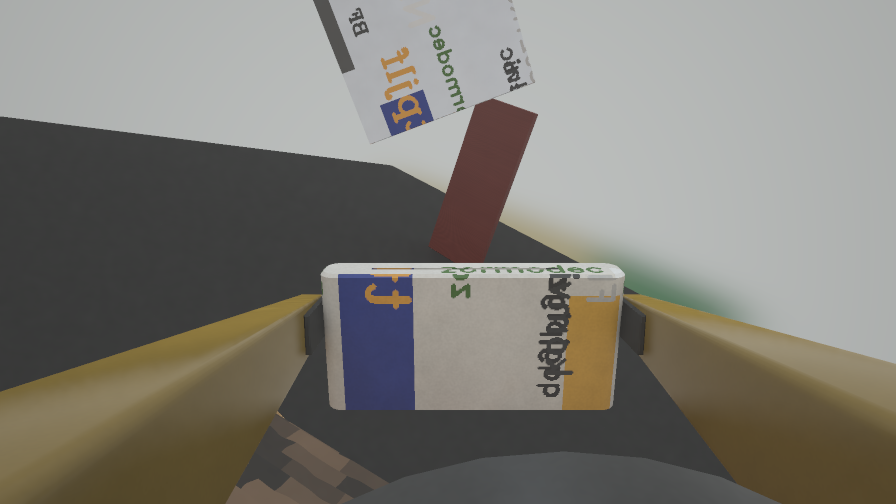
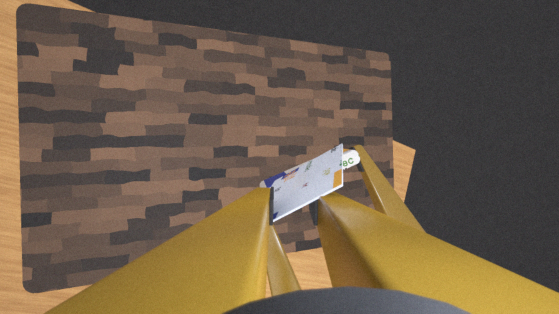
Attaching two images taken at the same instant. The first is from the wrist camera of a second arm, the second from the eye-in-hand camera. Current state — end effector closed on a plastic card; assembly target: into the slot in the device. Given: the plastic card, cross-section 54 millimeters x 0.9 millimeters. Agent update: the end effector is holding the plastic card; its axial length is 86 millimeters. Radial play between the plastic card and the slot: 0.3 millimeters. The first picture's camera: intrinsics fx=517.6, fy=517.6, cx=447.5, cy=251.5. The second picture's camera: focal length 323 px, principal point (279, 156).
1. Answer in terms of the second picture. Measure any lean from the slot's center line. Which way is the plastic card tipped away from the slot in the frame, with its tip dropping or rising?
rising
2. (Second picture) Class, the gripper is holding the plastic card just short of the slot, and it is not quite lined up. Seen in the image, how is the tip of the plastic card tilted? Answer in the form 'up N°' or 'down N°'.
up 10.1°
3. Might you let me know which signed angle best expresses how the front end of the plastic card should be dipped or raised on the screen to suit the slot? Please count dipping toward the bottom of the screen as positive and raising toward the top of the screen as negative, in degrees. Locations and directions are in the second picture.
+10.1°
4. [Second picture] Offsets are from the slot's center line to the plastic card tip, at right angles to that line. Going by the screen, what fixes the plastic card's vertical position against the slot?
Bring it lower
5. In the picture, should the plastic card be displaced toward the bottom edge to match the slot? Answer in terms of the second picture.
Yes
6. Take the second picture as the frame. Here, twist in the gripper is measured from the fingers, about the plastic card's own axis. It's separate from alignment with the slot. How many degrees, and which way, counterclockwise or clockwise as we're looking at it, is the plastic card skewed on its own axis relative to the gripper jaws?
32.8 degrees counterclockwise
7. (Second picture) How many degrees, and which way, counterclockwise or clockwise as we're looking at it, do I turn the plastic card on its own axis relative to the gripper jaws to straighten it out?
32.8 degrees clockwise
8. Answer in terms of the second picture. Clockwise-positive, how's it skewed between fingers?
-32.8°
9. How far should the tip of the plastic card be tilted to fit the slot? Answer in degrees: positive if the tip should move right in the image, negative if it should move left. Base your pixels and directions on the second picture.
-16.7°
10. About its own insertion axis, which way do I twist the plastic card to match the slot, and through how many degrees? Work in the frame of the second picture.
Clockwise, through 9.0 degrees.
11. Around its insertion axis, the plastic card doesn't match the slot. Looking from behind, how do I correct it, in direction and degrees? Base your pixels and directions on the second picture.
Clockwise by 9.0°
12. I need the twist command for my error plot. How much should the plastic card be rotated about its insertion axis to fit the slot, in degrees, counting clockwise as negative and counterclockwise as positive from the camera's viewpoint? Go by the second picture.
-9.0°
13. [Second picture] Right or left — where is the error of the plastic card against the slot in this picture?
Left
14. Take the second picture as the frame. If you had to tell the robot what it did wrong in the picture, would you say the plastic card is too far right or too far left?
I'd say it's too far left.
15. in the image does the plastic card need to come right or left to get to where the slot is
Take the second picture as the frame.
right
